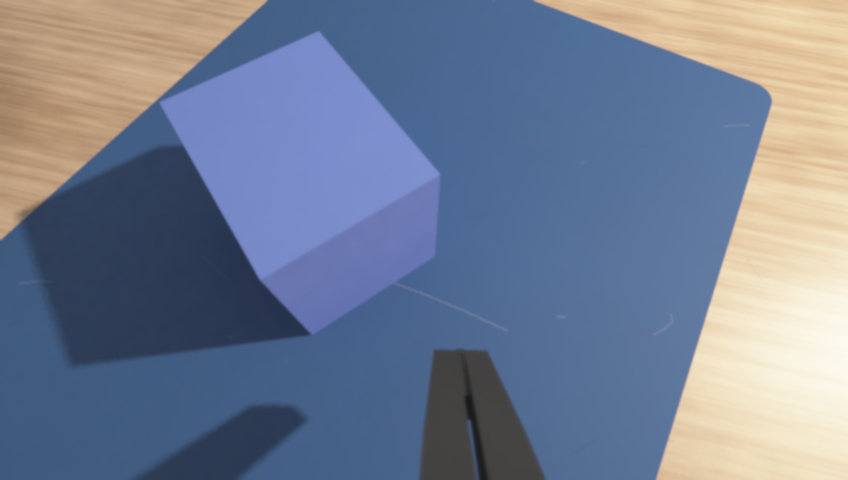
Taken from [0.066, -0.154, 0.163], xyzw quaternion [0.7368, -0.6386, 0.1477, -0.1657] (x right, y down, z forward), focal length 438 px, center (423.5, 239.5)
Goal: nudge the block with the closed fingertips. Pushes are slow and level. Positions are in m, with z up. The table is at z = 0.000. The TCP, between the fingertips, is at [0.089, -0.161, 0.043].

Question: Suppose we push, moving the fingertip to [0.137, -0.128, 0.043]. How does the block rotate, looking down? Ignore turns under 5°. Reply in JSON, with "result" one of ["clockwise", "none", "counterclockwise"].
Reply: {"result": "counterclockwise"}

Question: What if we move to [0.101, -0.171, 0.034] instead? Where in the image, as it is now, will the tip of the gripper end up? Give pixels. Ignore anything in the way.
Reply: [494, 329]

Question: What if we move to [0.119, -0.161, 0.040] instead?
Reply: [469, 262]
